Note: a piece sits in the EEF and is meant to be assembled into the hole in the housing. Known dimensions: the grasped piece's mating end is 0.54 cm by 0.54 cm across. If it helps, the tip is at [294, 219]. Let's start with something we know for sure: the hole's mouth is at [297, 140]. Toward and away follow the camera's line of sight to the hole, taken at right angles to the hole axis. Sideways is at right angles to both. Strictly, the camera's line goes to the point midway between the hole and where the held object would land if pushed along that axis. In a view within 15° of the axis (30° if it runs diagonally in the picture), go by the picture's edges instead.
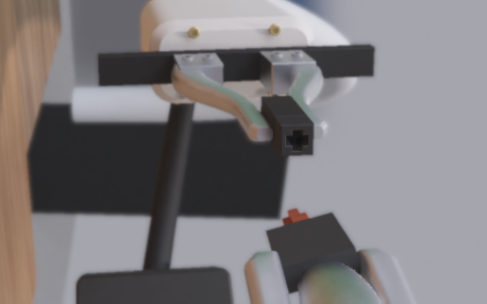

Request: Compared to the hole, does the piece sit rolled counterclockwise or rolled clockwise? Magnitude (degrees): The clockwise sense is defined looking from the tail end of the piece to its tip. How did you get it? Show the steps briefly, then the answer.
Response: Across its tip, its midline runs from [282, 222] to [306, 215]
Matched to the hole, that would run from [282, 219] to [307, 219]
So it's rolled about 16° counterclockwise
Answer: 16° counterclockwise
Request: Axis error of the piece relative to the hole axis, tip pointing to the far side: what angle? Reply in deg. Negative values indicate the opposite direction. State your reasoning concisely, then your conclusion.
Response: If it were straight, the piece would be seen about 35° from end-on
It's seen about 36° from end-on
Its tail end leans 36 - 35 = 1° to the far side, so its tip points to the near side
Answer: -1
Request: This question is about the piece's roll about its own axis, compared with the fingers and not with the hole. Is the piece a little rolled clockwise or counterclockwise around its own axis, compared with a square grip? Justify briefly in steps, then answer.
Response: Across its tip, its midline runs from [282, 222] to [306, 215]
Square in the fingers, that would run from [282, 219] to [307, 219]
So it's rolled about 16° counterclockwise
Answer: Counterclockwise
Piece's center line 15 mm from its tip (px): [318, 264]
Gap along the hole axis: 36.9 mm
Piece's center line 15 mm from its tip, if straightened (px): [317, 263]
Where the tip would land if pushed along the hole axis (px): [255, 145]
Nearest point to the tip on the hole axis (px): [348, 213]
